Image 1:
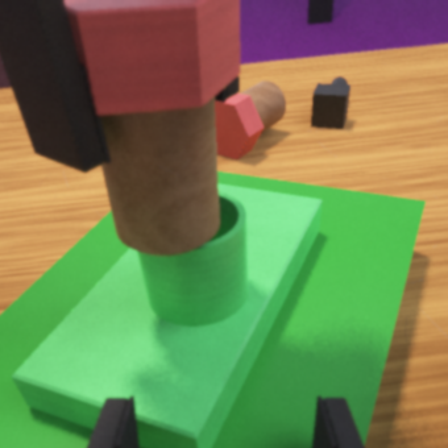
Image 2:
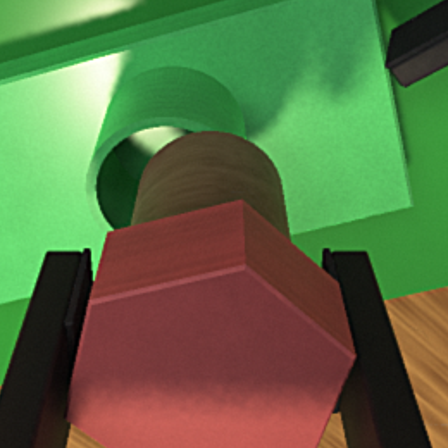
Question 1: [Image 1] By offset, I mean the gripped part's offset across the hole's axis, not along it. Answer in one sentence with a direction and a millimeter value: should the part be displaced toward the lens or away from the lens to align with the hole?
It should be displaced 6.3 mm away from the lens.

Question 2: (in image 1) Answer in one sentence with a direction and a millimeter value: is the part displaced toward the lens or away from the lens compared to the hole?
It is displaced 6.3 mm toward the lens.

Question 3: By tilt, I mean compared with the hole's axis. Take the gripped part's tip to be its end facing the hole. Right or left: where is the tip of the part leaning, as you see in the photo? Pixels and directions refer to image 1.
left

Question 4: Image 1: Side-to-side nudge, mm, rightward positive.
6.4 mm
